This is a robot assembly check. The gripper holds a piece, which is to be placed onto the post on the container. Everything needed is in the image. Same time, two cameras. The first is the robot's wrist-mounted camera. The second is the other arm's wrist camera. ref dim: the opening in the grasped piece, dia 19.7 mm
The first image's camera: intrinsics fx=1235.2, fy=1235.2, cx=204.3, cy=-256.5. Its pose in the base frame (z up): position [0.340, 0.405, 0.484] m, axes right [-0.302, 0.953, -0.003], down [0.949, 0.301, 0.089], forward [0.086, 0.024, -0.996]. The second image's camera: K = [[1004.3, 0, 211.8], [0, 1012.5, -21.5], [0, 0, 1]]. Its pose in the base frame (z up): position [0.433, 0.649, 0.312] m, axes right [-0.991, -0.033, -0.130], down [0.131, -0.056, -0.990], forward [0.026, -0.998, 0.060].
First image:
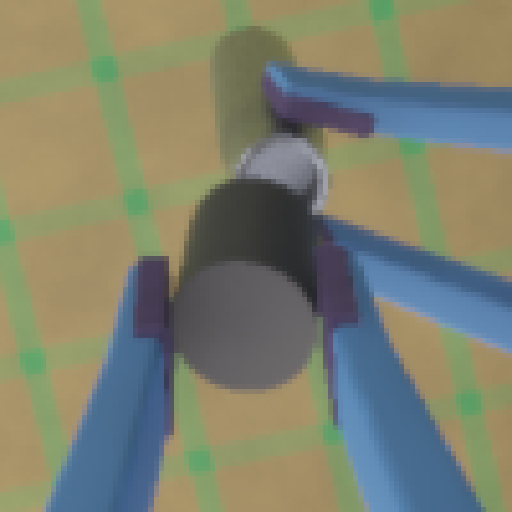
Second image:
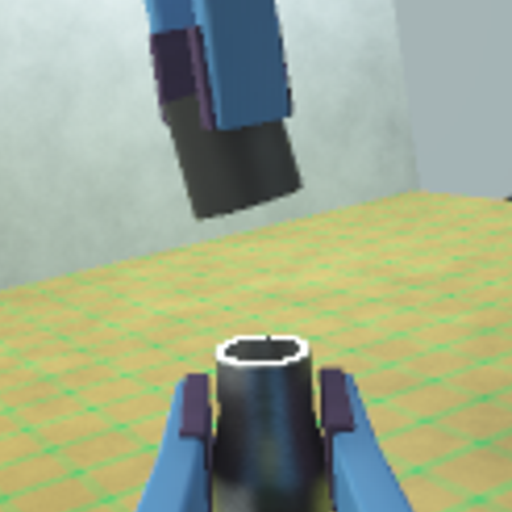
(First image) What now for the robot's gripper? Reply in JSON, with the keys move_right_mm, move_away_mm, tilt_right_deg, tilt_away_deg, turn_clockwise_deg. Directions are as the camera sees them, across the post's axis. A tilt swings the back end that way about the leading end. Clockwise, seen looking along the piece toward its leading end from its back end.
{"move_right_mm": 7.0, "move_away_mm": 2.7, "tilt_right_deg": 11, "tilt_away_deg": -9, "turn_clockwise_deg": 0}
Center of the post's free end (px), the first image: (282, 183)
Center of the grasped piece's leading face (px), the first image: (254, 235)
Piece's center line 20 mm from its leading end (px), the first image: (245, 312)
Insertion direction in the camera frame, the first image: [-0.04, -0.02, 1.00]
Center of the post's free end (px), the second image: (262, 349)
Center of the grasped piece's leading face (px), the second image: (249, 202)
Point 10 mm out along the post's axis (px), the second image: (259, 296)
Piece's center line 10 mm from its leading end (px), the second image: (235, 154)
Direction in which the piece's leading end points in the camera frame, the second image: [0.28, 0.95, -0.13]
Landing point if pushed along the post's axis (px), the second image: (256, 337)
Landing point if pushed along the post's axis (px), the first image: (244, 178)
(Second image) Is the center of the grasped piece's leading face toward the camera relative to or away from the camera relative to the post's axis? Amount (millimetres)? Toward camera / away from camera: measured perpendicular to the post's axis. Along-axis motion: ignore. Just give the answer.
Away, 7.4 mm
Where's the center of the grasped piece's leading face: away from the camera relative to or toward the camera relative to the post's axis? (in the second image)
Away
